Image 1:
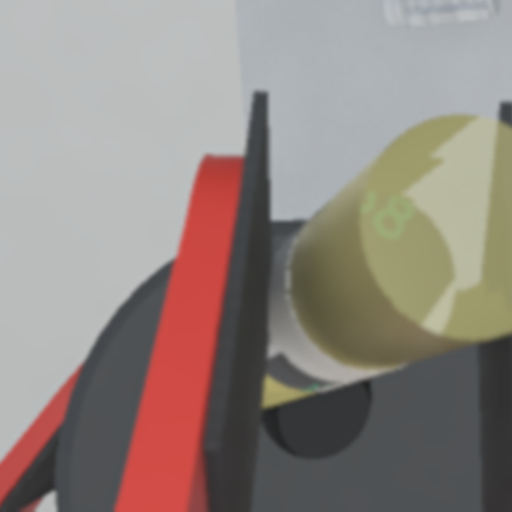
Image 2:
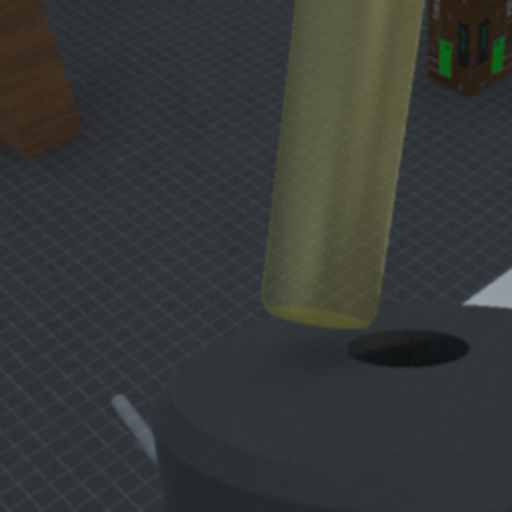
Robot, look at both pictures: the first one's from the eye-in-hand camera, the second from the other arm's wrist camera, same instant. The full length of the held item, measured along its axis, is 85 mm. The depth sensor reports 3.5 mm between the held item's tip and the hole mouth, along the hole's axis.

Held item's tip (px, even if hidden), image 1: [237, 358]
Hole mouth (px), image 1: [314, 396]
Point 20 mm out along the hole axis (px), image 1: [306, 383]
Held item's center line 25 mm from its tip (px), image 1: [275, 336]
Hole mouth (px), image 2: [407, 347]
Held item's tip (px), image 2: [317, 317]
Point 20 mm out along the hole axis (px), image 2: [405, 123]
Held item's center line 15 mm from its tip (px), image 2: [341, 145]
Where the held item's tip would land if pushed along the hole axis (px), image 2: [319, 354]
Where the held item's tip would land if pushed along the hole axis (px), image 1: [240, 361]
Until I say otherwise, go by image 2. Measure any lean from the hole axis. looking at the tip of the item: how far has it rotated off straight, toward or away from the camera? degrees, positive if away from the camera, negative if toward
-6.5°
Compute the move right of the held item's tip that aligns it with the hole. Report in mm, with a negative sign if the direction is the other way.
8
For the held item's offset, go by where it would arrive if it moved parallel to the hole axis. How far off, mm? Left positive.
8 mm
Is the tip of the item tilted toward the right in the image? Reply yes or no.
no
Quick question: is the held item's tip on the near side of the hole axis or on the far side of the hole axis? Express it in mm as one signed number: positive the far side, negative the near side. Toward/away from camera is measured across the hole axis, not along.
-1
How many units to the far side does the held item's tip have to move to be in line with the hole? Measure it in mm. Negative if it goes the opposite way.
1
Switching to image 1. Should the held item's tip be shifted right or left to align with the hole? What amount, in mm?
8 mm right
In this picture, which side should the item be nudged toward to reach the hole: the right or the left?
It should be nudged toward the right.
